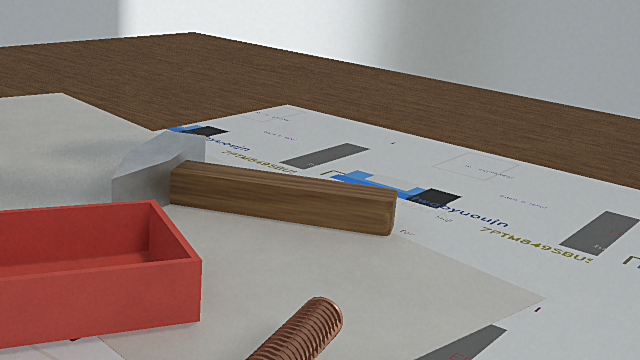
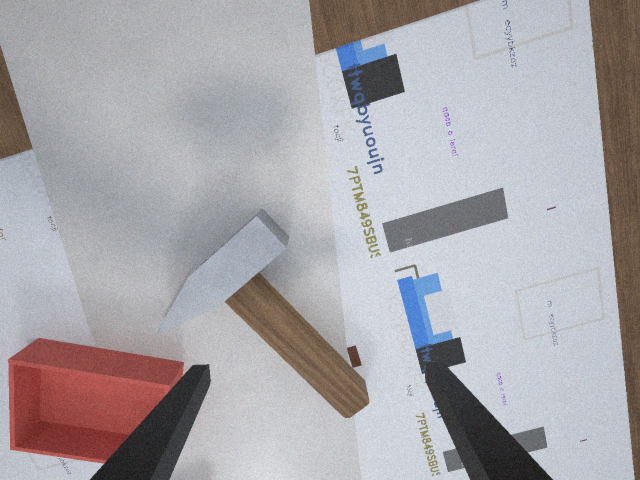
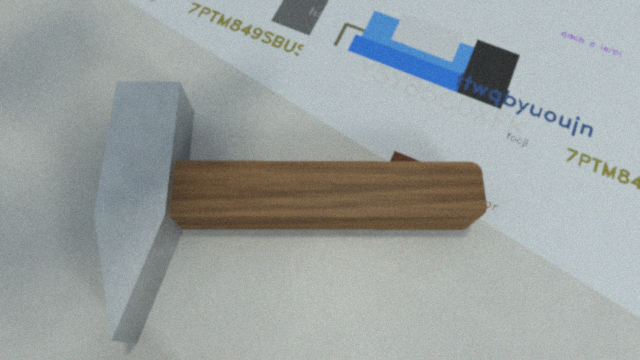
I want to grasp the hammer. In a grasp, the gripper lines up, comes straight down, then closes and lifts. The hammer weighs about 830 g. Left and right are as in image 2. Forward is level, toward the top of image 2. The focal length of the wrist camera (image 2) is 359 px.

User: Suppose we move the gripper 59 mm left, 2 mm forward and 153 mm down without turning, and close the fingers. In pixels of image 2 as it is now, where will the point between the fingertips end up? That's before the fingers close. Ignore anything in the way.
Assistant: [242, 252]

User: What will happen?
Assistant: It swings in the fingers, since they grip too far from its center of mass.

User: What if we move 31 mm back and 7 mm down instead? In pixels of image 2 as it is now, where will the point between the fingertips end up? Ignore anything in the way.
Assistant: [317, 423]

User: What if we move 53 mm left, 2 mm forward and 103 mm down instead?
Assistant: [236, 273]

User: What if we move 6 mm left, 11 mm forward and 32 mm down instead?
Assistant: [304, 308]
